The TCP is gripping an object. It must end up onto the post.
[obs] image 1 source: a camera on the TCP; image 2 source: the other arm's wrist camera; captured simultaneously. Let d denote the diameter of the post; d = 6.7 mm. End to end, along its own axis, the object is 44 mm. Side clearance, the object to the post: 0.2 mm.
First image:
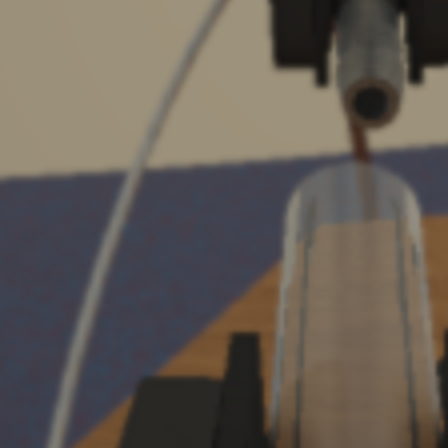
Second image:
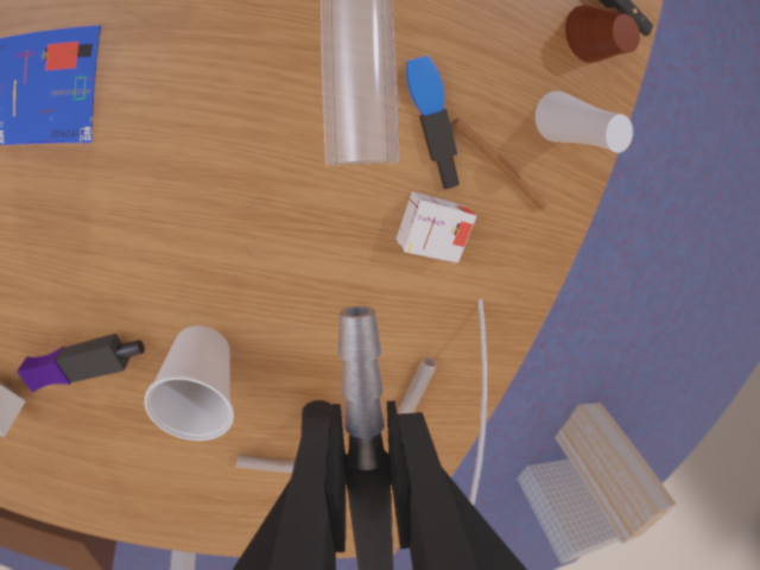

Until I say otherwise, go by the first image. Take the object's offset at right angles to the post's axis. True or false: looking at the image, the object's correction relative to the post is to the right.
True
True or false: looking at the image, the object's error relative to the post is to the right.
False
